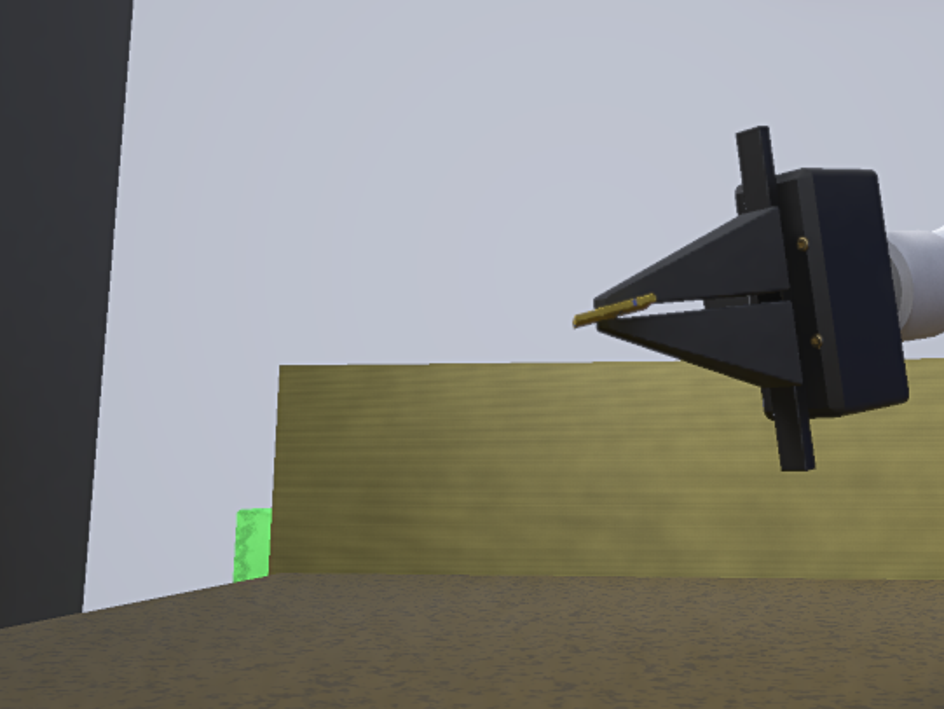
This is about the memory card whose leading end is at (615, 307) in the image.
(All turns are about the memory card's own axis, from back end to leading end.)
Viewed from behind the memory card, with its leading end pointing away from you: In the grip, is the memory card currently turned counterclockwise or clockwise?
clockwise
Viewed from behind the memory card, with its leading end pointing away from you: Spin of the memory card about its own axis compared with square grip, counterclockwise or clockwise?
clockwise
